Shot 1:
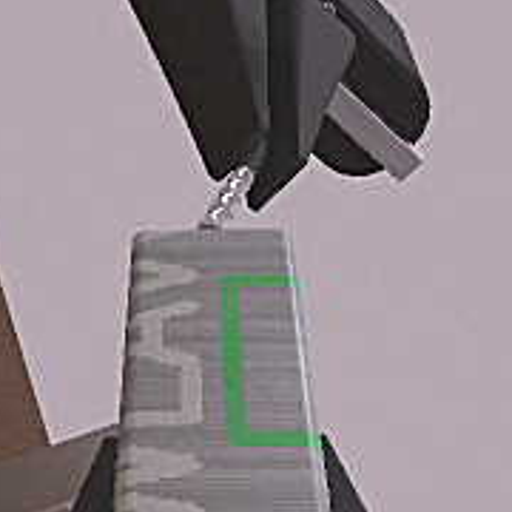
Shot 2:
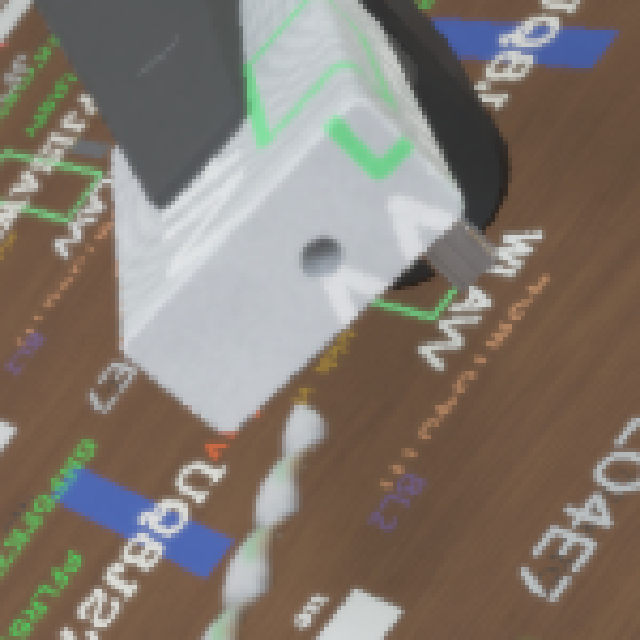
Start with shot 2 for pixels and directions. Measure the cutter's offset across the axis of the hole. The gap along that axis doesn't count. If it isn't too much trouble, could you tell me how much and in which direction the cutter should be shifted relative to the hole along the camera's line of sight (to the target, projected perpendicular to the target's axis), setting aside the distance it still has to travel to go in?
1 mm toward the camera
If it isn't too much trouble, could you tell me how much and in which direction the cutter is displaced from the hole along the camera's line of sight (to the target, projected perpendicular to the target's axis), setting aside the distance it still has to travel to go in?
1 mm away from the camera
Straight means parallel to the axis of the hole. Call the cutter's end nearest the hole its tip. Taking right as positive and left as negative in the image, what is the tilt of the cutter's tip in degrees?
21°
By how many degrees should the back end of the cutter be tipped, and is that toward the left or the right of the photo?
21°, toward the right.
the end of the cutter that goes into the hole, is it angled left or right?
right
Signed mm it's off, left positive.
5 mm
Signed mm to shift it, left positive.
-5 mm
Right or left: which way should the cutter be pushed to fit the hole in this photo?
It should be pushed to the right.
